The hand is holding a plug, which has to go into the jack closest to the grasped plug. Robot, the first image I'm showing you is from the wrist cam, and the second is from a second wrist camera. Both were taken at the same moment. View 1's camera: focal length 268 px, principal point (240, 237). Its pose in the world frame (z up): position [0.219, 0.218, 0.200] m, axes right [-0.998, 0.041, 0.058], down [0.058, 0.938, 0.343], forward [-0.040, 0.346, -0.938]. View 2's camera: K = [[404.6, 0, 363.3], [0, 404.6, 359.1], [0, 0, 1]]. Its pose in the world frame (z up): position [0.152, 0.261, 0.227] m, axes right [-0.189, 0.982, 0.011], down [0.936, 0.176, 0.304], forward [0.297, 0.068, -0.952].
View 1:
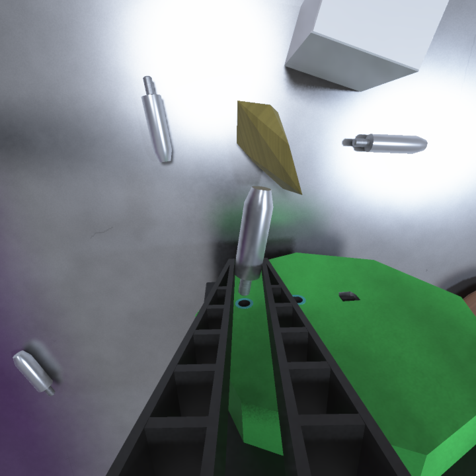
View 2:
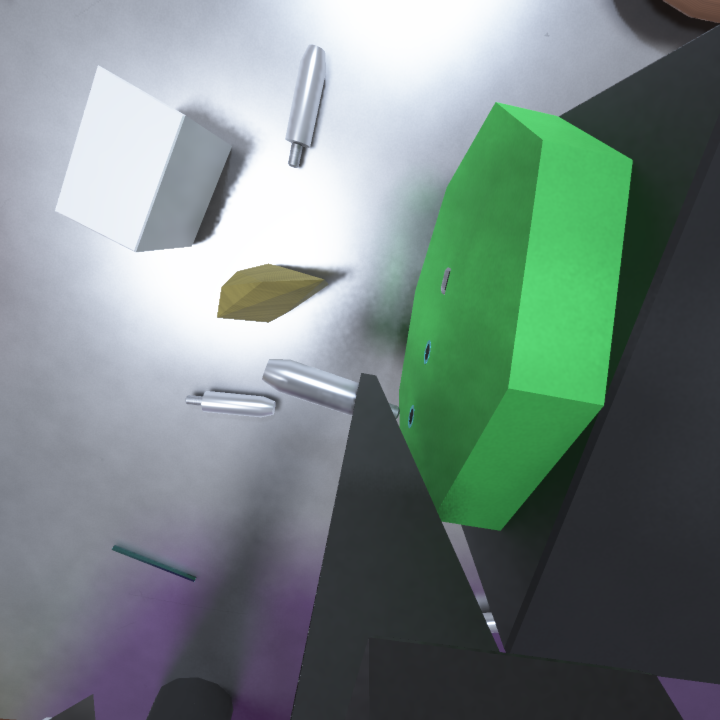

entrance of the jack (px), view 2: (411, 416)
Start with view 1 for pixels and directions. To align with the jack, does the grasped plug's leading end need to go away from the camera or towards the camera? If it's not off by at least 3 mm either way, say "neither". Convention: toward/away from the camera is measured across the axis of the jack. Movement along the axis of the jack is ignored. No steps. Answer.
neither
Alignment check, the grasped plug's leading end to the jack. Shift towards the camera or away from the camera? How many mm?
0.5 mm towards
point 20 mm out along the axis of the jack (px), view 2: (358, 407)
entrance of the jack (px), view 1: (244, 303)
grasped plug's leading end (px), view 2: (397, 413)
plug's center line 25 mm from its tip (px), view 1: (251, 246)
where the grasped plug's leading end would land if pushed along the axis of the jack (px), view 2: (411, 416)
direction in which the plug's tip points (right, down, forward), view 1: [-0.14, 0.92, 0.36]
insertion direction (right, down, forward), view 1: [0.04, 0.94, 0.35]
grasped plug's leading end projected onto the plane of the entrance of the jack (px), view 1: (244, 302)
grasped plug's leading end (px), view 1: (243, 293)
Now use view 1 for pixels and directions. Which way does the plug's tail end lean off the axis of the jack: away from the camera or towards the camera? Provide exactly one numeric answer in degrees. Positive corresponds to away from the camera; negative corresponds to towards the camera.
-1
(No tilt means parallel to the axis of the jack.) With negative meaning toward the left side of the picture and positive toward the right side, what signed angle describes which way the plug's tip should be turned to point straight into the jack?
+10°
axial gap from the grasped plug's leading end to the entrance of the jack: 5.1 mm
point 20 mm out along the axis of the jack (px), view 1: (242, 266)
